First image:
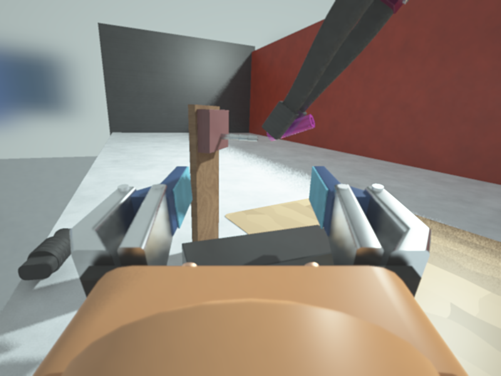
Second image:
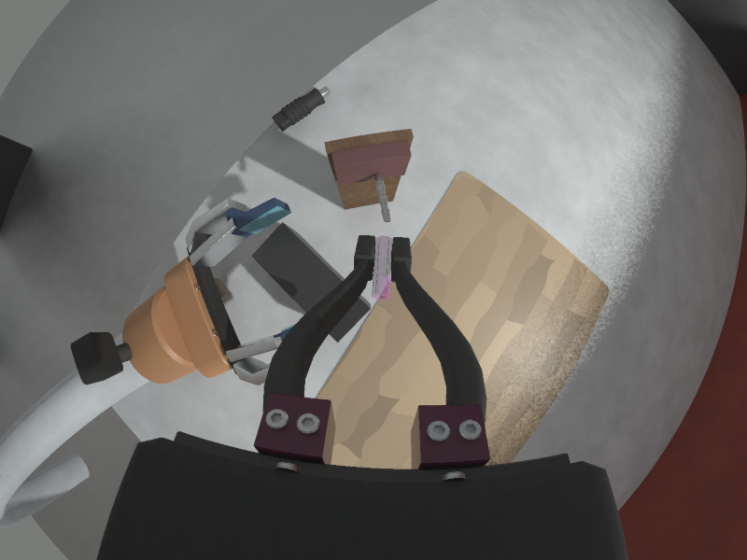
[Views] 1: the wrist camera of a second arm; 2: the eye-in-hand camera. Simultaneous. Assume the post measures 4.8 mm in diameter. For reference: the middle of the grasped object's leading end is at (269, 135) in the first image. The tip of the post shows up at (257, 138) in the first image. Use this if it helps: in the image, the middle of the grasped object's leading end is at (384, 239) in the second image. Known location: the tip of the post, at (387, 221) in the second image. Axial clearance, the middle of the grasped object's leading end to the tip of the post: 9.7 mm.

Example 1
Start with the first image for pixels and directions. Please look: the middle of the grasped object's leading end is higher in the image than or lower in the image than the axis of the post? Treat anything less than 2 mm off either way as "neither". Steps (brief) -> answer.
Leading end at (269, 135), post at (257, 138)
Gap along the axis ≈ 9.7 mm
Pushed straight on, it lands at (256, 134)
Its miss has a component of 4.1 px up in the image
Scale that way ≈ 1.39 px/mm
Offset = 4.1 / 1.39 = 2.9 mm
Final answer: higher

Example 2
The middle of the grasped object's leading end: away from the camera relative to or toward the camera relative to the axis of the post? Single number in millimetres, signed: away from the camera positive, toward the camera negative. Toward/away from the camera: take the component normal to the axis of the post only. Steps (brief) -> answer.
The first image: leading end at (269, 135), post at (257, 138)
The second image: leading end at (384, 239), post at (387, 221)
Let g be the gap along the axis, d the offset away from the first image's camera, and s the offset downward in the first image
s ≈ -2.9 mm
In the first image it looks 8.6 mm out along the axis: 0.98 g + 0.22 d = 8.6
In the second image it looks -3.6 mm across the axis (right is positive): 0.98 d - 0.19 s = -3.6
Solving: g = 9.7 mm, d = -4.2 mm
Final answer: -4.2

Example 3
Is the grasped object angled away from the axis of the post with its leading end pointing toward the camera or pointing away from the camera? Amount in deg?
17° away

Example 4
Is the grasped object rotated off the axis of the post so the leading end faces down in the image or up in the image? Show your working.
Leading end at (269, 135)
30 mm back along its center line: (309, 121)
If it were straight, that would be at (312, 137)
The difference has a component of 15.2 px up in the image
At about 1.53 px/mm, that's 15.2 / 1.53 = 9.9 mm
Its rear end leans asin(9.9 / 30) = 19° that way, so its leading end points down in the image
Final answer: down
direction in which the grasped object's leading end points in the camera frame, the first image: [-0.83, 0.18, 0.53]
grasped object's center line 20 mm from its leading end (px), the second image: (382, 274)
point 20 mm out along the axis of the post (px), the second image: (394, 257)
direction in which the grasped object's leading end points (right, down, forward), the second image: [0.05, -0.93, 0.37]
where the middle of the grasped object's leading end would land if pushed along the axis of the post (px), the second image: (380, 221)

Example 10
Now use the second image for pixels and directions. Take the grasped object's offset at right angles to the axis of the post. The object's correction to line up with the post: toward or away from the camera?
Away

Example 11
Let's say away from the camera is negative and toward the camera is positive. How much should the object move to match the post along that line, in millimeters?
-3.6 mm
